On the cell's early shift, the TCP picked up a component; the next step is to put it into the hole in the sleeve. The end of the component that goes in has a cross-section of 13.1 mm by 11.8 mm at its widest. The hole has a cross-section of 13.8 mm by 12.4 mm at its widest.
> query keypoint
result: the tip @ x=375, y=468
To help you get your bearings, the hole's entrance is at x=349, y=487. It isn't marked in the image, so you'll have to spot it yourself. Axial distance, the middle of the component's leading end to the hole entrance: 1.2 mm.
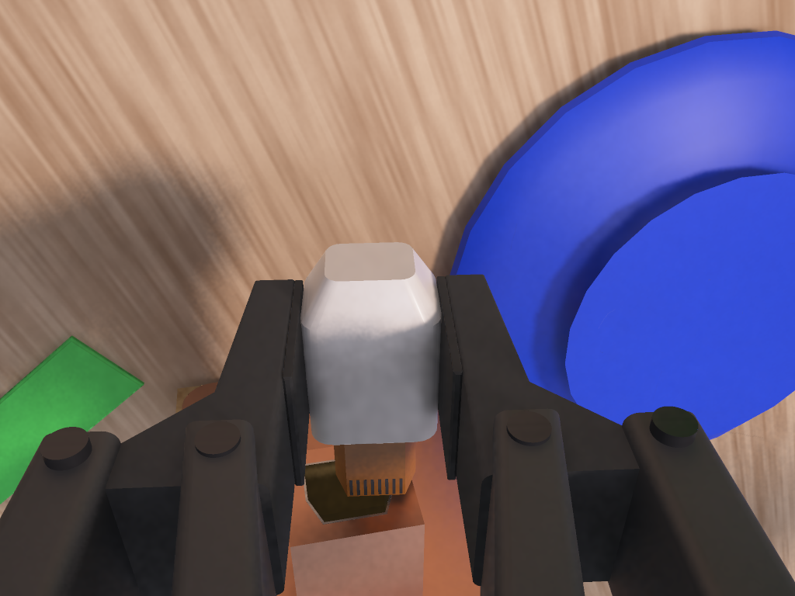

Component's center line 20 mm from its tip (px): x=373, y=376
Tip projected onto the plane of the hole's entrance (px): x=375, y=473
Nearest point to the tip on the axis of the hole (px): x=348, y=482
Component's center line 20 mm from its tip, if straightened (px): x=373, y=375
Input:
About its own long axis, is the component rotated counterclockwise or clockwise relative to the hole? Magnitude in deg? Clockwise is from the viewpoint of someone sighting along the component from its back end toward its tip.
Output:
9° clockwise
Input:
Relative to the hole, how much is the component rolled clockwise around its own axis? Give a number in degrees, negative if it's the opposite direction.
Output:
9
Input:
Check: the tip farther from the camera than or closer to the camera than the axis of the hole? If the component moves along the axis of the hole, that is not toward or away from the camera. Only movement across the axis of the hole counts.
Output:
Farther
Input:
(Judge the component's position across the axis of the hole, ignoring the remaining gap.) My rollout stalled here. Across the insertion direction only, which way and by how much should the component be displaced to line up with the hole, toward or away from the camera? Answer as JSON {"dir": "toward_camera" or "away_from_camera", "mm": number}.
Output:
{"dir": "toward_camera", "mm": 2.7}
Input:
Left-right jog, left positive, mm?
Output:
4.5 mm
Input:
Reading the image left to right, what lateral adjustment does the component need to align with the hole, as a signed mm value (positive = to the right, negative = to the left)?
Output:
-4.5 mm
